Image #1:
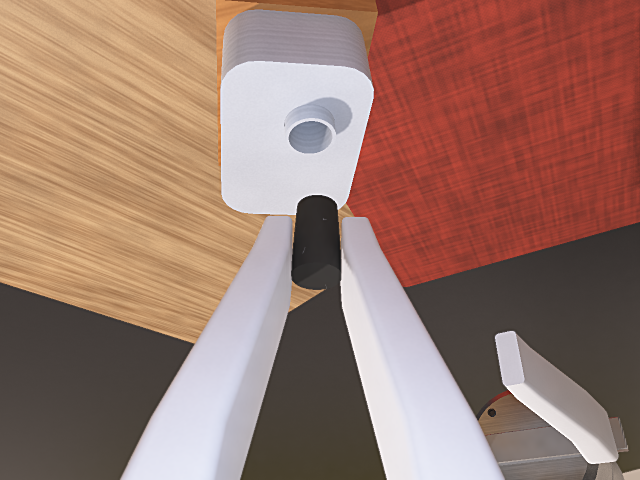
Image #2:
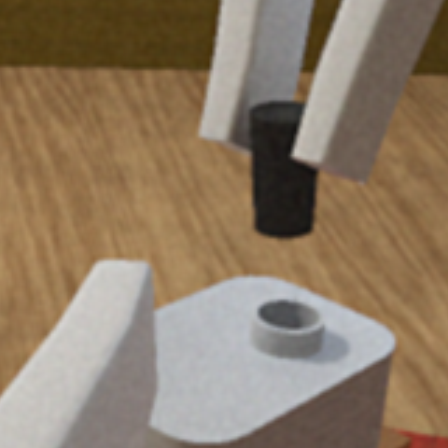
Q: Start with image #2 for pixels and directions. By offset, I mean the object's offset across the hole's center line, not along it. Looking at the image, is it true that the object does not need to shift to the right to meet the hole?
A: No
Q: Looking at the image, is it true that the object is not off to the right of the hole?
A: Yes
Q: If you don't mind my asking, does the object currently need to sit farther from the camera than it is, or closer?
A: farther
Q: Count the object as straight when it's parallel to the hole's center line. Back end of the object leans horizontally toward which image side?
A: Left
